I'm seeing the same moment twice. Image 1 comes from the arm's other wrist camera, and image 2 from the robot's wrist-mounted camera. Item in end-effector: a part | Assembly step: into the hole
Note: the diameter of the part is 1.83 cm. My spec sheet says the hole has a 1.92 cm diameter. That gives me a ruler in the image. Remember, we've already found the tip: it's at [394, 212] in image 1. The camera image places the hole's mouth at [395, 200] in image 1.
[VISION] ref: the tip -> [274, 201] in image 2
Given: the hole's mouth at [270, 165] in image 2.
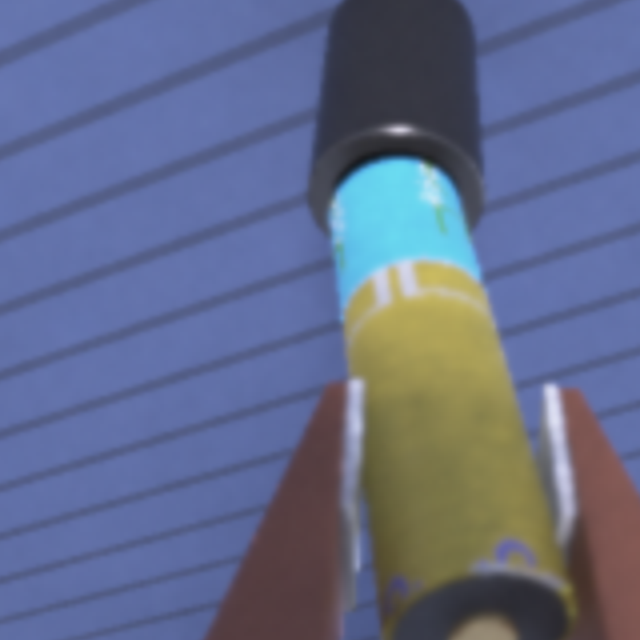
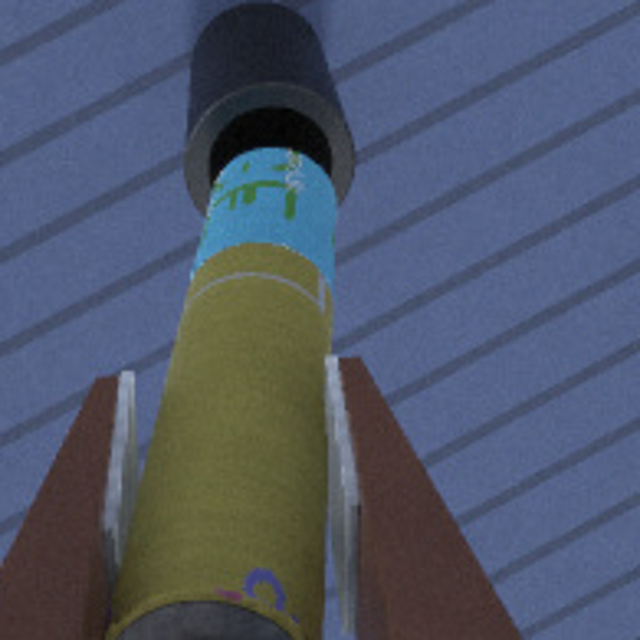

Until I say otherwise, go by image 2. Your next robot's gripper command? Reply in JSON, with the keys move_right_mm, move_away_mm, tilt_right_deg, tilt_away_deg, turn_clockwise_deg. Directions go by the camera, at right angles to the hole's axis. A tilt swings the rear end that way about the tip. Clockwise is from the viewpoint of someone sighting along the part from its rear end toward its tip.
{"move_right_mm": 0.2, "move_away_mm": -2.8, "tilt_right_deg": 9, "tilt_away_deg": -5, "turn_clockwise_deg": 0}
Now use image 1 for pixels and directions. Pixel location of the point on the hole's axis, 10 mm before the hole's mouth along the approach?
[394, 247]
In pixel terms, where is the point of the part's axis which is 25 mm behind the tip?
[419, 333]
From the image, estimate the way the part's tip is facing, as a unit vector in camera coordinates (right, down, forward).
[-0.12, -0.52, 0.84]
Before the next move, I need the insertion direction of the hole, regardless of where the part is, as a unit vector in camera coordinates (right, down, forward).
[0.02, -0.61, 0.79]
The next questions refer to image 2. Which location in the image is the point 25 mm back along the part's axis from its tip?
[257, 322]
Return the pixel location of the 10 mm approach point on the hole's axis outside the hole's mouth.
[274, 197]
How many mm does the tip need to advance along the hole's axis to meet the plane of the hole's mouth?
6 mm
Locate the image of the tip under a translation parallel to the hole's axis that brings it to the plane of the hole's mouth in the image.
[271, 182]
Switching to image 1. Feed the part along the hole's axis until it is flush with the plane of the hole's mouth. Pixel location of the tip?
[395, 185]
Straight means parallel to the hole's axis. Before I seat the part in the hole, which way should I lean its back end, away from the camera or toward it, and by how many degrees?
Away from the camera, by 6 degrees.
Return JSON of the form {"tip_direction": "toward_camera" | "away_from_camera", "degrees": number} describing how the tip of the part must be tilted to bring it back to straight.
{"tip_direction": "toward_camera", "degrees": 6}
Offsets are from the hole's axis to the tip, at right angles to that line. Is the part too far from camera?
No
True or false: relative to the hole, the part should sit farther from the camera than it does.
True
